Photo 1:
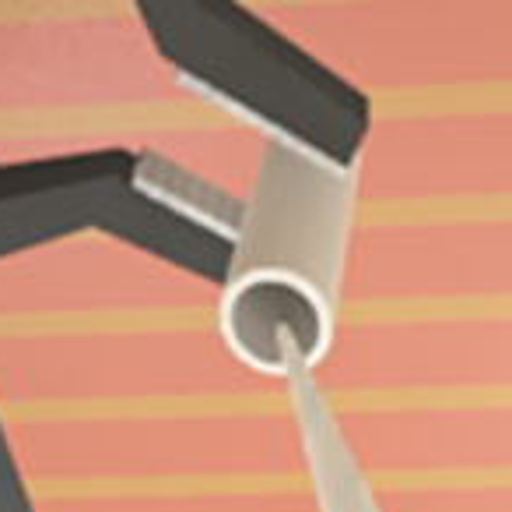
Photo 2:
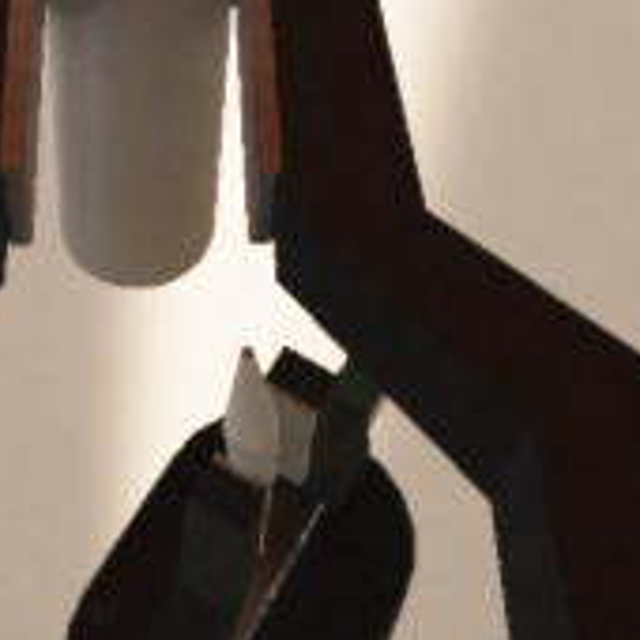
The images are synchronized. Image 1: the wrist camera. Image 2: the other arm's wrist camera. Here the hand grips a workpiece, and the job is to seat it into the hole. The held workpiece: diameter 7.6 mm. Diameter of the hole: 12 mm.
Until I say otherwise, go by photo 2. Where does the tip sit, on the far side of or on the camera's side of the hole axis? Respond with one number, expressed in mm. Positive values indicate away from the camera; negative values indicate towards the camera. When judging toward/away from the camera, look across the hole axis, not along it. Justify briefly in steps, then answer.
Photo 2: tip at (247, 352), hole at (137, 221)
Photo 1: tip at (282, 329), hole at (275, 324)
Let g be the gap along the axis, d the offset away from photo 2's camera, and s the offset to the right in photo 2
s ≈ 11.7 mm
In photo 2 it looks 13.4 mm out along the axis: 0.54 g - 0.84 d + 0.06 s = 13.4
In photo 1 it looks 0.8 mm across the axis (right is positive): 0.99 d + 0.15 s = 0.8
Solving: g = 22.0 mm, d = -1.0 mm
Answer: -1.0

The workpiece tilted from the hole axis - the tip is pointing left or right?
left

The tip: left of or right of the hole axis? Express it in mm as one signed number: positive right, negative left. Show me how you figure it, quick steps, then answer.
Tip at (247, 352), hole at (137, 221)
Gap along the axis ≈ 22.1 mm
Pushed straight in, it lands at (260, 239)
Its miss has a component of 123.9 px right
Scale that way ≈ 10.59 px/mm
Offset = 123.9 / 10.59 = 11.7 mm
Answer: 11.7

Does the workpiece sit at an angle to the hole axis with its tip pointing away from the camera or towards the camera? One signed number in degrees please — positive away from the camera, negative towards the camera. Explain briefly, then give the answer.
Tip at (247, 352)
50 mm back along its center line: (251, 421)
If it were straight, that would be at (225, 539)
The difference has a component of 112.3 px away from the camera
At about 7.4 px/mm, that's 112.3 / 7.4 = 15.2 mm
Its rear end leans asin(15.2 / 50) = 18° that way, so its tip points towards the camera
Answer: -18
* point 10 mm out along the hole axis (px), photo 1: (267, 363)
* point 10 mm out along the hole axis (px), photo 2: (137, 276)
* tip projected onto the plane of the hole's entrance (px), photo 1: (300, 242)
